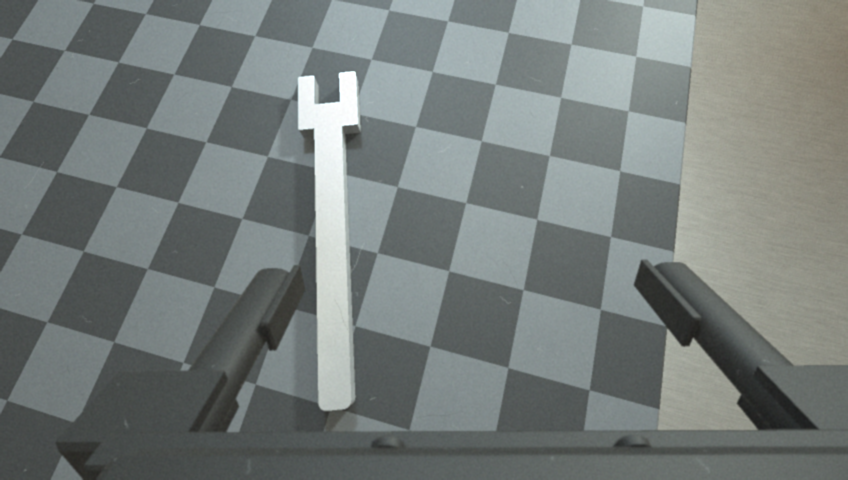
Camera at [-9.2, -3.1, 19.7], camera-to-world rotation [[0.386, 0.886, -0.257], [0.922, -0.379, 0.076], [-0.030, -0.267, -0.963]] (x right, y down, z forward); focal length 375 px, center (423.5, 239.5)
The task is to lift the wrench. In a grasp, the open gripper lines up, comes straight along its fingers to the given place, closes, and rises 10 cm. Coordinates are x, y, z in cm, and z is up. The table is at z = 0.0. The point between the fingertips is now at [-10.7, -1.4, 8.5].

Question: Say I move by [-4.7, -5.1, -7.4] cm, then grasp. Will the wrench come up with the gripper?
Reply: Yes

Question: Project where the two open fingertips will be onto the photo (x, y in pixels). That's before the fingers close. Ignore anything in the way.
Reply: [231, 257] and [424, 254]

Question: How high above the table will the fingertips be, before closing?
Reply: 1.1 cm

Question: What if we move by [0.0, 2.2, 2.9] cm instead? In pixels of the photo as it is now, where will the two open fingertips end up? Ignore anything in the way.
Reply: [351, 219] and [787, 210]

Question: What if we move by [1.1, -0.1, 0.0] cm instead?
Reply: [311, 310] and [653, 306]

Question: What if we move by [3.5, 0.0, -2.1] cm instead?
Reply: [356, 382] and [660, 380]
